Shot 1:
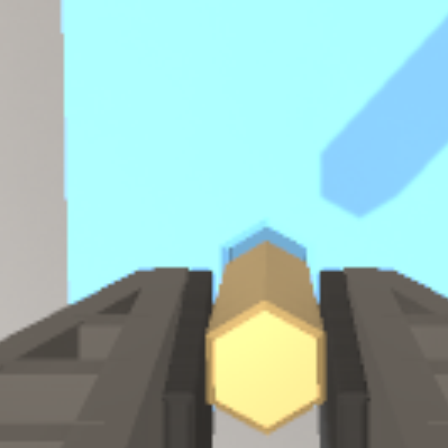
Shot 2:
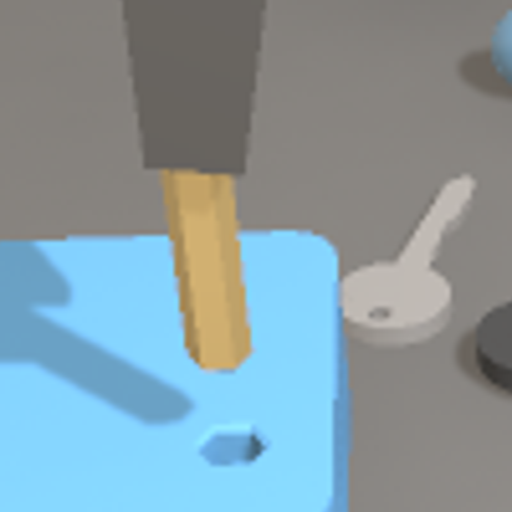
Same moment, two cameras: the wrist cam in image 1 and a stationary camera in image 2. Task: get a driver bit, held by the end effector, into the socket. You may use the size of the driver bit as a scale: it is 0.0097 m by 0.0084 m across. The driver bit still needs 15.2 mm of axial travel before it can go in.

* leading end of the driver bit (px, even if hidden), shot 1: (267, 286)
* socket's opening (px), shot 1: (268, 271)
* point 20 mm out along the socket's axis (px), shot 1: (267, 292)
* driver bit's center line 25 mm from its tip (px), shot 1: (266, 318)
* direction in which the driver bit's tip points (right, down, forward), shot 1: [0.00, -0.02, 1.00]
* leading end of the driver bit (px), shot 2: (220, 357)
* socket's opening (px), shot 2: (231, 444)
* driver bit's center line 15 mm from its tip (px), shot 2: (208, 265)
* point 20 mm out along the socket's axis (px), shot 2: (216, 327)
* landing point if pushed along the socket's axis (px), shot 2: (231, 444)
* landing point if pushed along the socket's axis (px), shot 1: (267, 271)
